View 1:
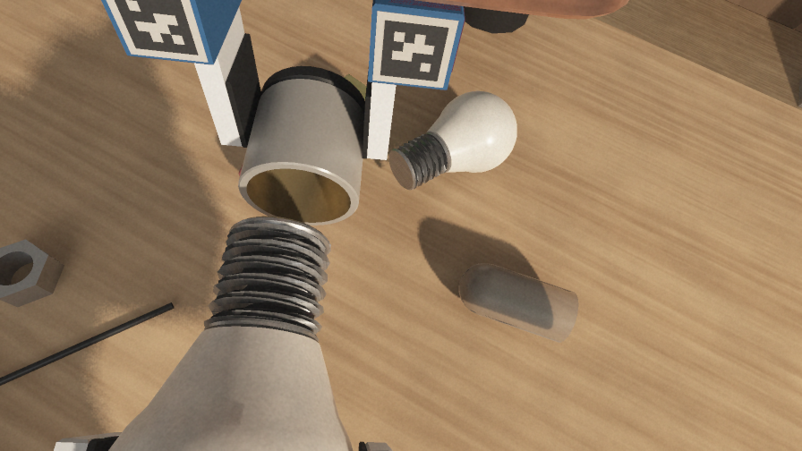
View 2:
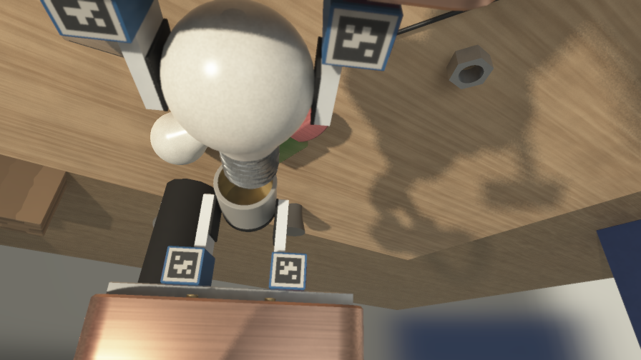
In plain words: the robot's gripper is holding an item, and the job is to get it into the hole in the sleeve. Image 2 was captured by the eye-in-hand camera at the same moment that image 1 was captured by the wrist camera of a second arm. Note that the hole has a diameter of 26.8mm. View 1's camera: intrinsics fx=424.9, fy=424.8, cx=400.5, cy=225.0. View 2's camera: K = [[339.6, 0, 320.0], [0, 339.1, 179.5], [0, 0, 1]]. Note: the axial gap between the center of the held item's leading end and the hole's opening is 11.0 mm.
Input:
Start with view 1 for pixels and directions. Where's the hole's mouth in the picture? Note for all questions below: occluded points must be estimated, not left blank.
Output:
(299, 198)
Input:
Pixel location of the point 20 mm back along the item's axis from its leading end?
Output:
(266, 316)
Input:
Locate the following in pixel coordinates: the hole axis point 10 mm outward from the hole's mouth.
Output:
(293, 232)
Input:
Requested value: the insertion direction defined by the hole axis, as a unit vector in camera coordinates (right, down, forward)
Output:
[0.03, -0.88, 0.47]
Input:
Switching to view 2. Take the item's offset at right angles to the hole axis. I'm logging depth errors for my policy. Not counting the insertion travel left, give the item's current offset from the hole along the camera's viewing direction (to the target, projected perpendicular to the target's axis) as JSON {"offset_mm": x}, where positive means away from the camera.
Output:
{"offset_mm": 1.6}
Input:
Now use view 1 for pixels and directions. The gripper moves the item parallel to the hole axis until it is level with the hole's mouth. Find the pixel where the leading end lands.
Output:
(288, 202)
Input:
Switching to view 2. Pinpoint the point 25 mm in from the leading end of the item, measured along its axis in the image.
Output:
(247, 135)
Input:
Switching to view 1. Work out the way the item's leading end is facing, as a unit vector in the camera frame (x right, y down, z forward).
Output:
[0.03, -0.88, 0.48]
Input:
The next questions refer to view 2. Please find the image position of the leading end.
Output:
(251, 165)
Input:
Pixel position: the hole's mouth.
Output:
(245, 180)
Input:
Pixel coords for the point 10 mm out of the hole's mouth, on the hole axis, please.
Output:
(244, 170)
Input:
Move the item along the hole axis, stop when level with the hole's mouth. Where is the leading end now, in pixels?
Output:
(252, 176)
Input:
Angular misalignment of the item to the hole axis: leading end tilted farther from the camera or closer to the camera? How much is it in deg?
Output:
1 degree farther
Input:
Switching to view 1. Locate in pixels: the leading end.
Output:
(281, 239)
